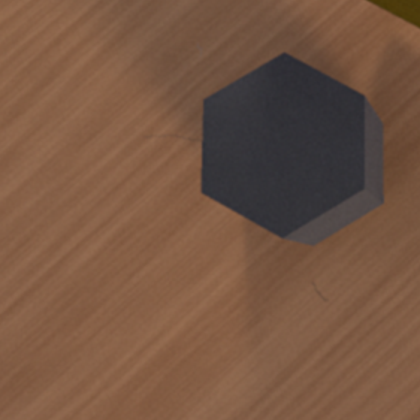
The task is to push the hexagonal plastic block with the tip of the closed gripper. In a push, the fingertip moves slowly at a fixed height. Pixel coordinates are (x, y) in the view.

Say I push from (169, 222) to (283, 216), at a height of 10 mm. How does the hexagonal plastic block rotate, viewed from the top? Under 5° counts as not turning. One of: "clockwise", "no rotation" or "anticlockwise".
anticlockwise
